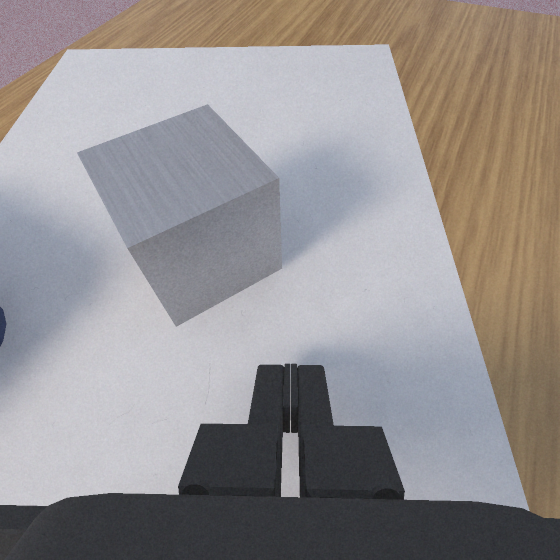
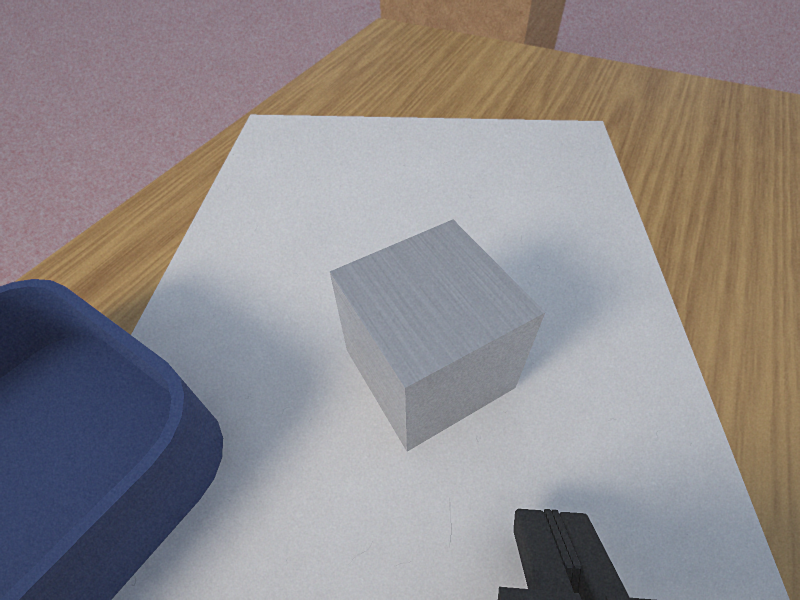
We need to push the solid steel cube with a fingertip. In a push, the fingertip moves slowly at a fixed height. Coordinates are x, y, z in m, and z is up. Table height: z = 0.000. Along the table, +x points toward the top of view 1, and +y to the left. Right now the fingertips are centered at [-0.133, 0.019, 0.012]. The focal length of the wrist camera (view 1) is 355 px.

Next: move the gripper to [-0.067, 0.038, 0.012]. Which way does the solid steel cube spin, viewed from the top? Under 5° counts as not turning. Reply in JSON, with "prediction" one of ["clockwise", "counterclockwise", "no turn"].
{"prediction": "counterclockwise"}
